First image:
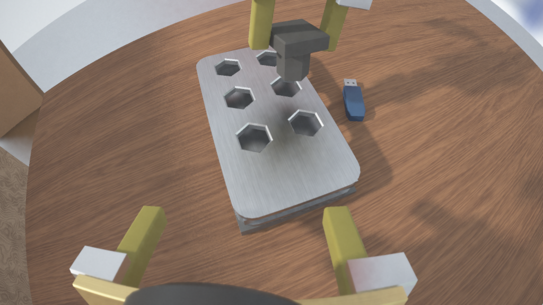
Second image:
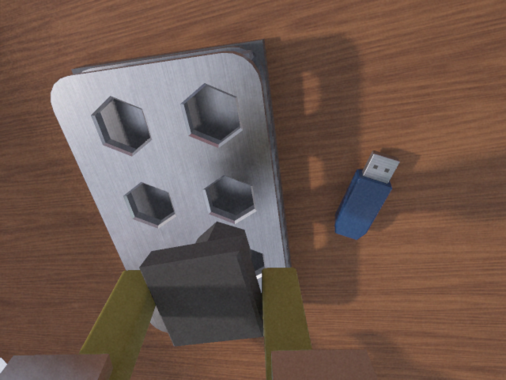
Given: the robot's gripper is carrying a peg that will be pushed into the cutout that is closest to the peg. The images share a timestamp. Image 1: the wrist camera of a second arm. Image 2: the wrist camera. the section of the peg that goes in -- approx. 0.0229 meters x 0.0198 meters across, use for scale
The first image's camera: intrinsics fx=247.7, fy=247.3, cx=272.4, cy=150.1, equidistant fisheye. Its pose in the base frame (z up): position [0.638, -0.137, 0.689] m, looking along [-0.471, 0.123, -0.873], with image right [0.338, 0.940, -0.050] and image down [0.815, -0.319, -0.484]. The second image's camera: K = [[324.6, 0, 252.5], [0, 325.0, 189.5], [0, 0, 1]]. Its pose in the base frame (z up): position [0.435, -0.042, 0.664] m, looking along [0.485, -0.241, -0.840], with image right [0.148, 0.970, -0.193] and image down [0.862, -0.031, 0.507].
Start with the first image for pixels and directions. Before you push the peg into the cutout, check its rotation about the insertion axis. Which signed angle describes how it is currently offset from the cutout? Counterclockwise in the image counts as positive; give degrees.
+7°
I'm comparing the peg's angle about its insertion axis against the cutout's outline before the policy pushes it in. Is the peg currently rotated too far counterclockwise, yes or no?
Yes.
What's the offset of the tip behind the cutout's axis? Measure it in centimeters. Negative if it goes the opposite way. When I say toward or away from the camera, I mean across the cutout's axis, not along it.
-0.76
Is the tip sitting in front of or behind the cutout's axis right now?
In front
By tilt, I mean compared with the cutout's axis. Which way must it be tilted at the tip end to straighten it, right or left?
left
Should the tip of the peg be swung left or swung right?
It should be swung left.
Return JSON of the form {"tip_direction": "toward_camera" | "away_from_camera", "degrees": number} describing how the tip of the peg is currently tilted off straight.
{"tip_direction": "toward_camera", "degrees": 8}
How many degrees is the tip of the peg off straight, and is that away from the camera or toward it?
8°, toward the camera
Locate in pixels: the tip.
(292, 73)
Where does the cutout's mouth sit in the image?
(285, 86)
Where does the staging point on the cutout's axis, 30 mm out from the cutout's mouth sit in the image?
(288, 56)
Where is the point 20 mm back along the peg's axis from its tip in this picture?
(293, 49)
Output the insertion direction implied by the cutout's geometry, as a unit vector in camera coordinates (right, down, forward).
[-0.03, 0.51, 0.86]
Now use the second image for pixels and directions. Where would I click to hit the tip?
(225, 245)
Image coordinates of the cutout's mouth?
(229, 200)
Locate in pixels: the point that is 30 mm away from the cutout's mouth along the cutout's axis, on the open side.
(216, 243)
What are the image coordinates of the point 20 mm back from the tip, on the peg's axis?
(214, 275)
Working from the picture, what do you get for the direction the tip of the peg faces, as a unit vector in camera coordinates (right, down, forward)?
[0.12, -0.37, 0.92]
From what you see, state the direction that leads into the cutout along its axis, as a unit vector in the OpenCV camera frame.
[0.11, -0.50, 0.86]
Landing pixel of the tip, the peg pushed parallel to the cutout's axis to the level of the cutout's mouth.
(233, 216)
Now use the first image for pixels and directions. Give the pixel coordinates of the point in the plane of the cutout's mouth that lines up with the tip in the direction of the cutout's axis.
(290, 93)
